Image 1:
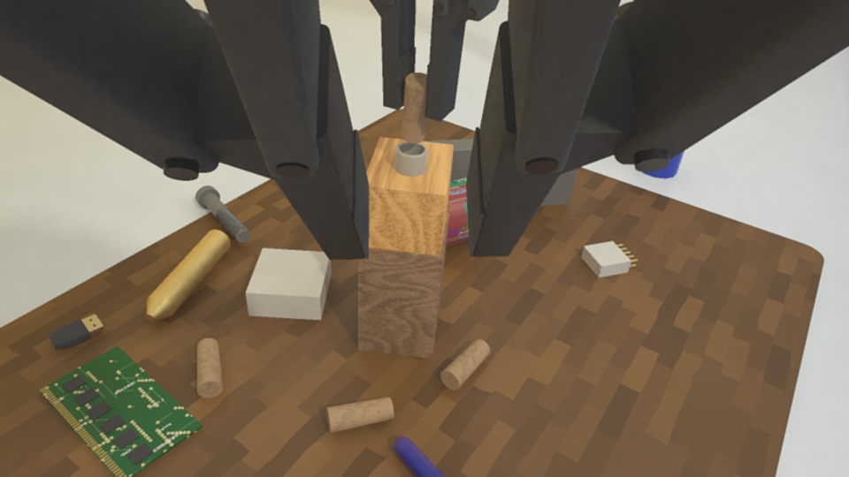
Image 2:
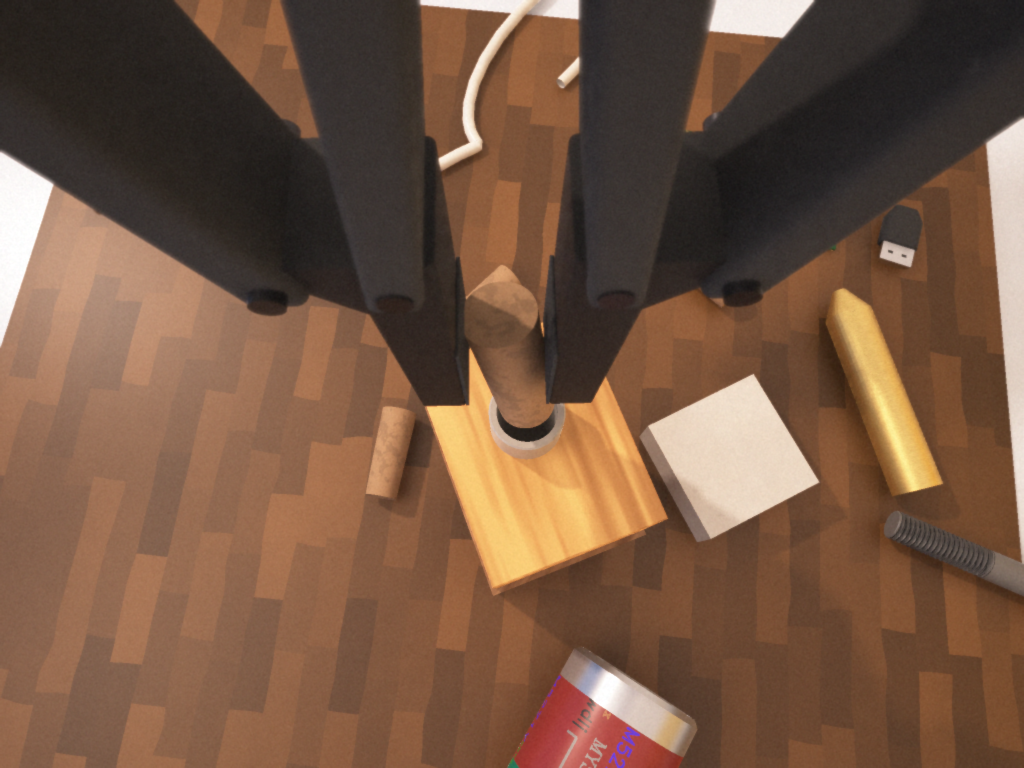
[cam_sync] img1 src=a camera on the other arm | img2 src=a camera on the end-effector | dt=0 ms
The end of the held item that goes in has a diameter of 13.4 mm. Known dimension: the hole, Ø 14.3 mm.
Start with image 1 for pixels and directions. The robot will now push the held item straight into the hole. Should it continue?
No. Tilt the held item's top 3° to the left and 15° away from the viewer, pivoting on its tip. Then push it straight in.
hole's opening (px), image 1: [411, 148]
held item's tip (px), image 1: [413, 135]
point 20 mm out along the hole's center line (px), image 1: [413, 115]
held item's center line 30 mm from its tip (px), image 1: [418, 91]
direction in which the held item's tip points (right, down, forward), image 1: [-0.11, 0.63, 0.77]
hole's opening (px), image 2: [527, 411]
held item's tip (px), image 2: [526, 402]
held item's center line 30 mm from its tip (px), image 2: [504, 332]
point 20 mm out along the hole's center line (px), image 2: [529, 388]
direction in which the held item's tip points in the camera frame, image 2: [0.15, 0.46, 0.87]
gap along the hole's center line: 8.1 mm
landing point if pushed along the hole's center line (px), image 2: [526, 411]
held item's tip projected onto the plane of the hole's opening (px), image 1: [412, 149]
